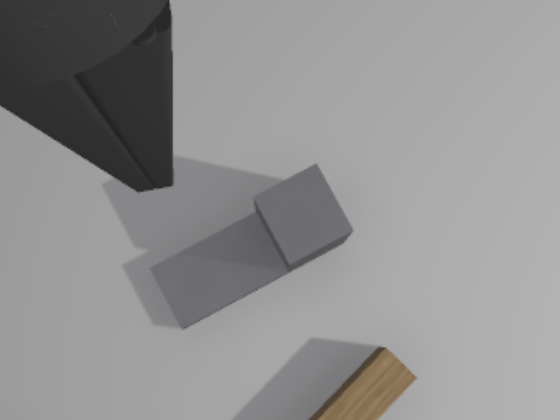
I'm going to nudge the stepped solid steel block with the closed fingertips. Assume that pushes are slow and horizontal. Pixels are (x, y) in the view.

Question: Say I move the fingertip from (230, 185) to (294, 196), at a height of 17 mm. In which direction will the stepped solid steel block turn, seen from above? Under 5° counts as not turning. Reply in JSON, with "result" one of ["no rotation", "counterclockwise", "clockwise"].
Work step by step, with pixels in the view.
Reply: In the view, it goes mostly right.
The center of mass is at (277, 236).
The push's line passes above the center of mass.
Pushing right, above the center of mass, turns it clockwise.
Answer: {"result": "clockwise"}
